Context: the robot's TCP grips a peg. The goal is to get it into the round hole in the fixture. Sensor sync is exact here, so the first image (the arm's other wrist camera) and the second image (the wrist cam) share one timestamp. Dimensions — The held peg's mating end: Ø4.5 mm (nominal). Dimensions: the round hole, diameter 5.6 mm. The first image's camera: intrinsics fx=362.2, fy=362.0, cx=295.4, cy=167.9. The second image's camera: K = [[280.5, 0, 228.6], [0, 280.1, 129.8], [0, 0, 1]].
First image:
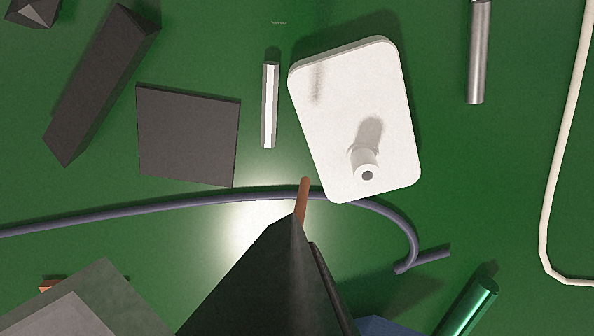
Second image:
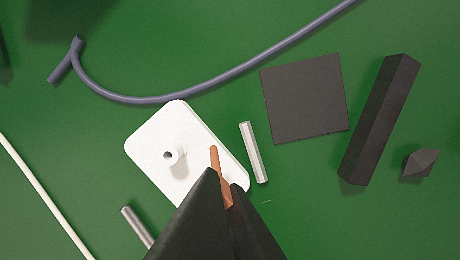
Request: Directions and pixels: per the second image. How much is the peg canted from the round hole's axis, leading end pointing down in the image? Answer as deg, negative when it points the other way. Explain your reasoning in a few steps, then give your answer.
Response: Leading end at (213, 148)
30 mm back along its center line: (216, 168)
If it were straight, that would be at (207, 163)
The difference has a component of 5.7 px down in the image
At about 2.03 px/mm, that's 5.7 / 2.03 = 2.8 mm
Its back end leans asin(2.8 / 30) = 5° that way, so its leading end points up in the image
So: -5

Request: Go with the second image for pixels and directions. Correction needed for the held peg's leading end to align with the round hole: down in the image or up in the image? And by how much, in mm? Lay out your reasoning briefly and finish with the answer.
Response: Leading end at (213, 148), round hole at (167, 155)
Gap along the axis ≈ 11.3 mm
Pushed straight in, it lands at (214, 144)
Its miss has a component of 12.1 px up in the image
Scale that way ≈ 1.56 px/mm
Offset = 12.1 / 1.56 = 7.8 mm
So: Down, 7.8 mm

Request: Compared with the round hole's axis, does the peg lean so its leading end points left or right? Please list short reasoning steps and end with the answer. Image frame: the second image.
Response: Leading end at (213, 148)
30 mm back along its center line: (216, 168)
If it were straight, that would be at (207, 163)
The difference has a component of 8.3 px right
At about 2.1 px/mm, that's 8.3 / 2.1 = 4.0 mm
Its back end leans asin(4.0 / 30) = 8° that way, so its leading end points left
So: Left
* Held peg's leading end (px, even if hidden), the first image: (305, 180)
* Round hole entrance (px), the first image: (367, 175)
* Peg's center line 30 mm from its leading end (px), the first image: (299, 211)
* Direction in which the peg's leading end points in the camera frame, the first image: [0.10, -0.37, 0.92]
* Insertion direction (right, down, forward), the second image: [0.04, -0.17, 0.98]
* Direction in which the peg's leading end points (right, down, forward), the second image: [-0.10, -0.26, 0.96]
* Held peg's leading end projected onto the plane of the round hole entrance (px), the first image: (305, 168)

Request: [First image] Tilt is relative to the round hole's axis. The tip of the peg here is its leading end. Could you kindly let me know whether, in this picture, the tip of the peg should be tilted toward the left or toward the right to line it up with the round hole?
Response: The tip should be tilted toward the left.

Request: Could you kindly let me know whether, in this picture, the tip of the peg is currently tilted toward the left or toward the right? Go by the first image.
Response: The tip is tilted toward the right.
